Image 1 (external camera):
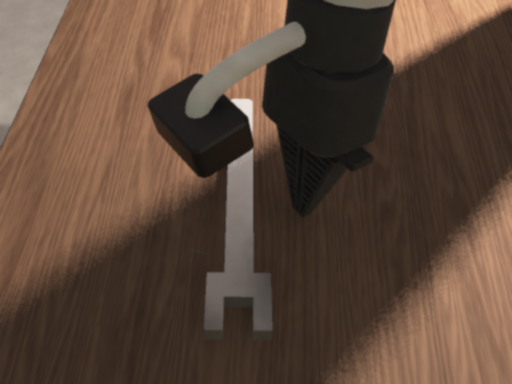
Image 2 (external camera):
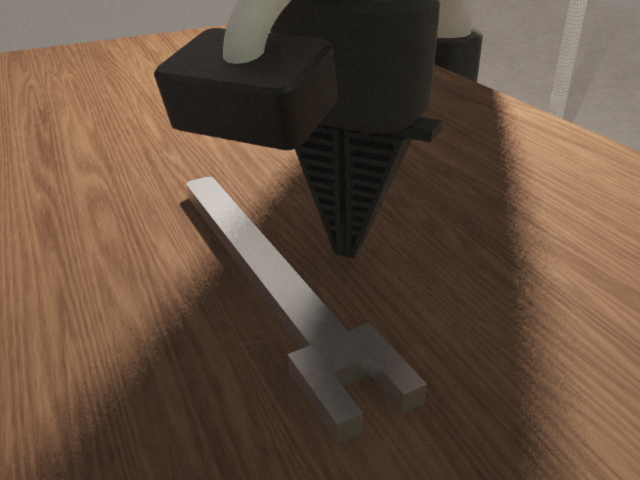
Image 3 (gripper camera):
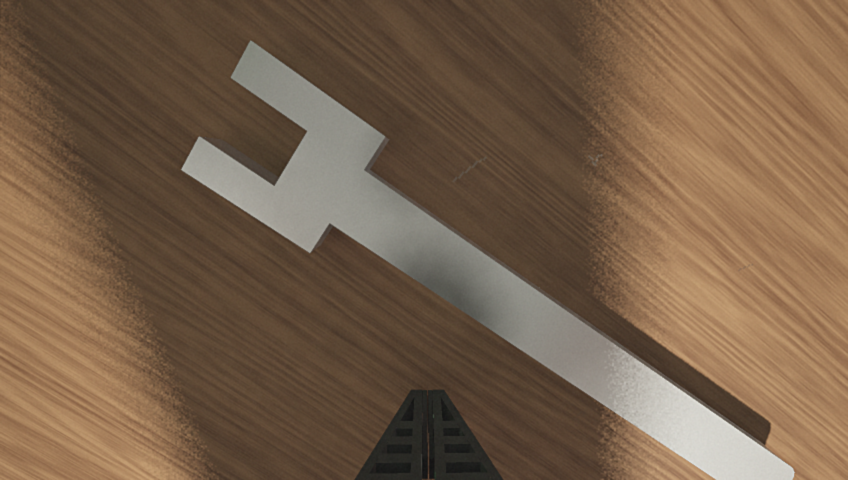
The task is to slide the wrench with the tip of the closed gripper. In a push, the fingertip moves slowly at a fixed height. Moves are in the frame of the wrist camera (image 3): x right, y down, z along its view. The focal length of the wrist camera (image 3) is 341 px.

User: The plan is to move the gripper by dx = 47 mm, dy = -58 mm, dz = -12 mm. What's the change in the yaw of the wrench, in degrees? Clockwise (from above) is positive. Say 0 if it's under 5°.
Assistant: -22

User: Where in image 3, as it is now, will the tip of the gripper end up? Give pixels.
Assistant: (573, 240)

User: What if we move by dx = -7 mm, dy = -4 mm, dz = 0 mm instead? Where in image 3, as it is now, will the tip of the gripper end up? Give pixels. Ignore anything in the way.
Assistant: (409, 386)
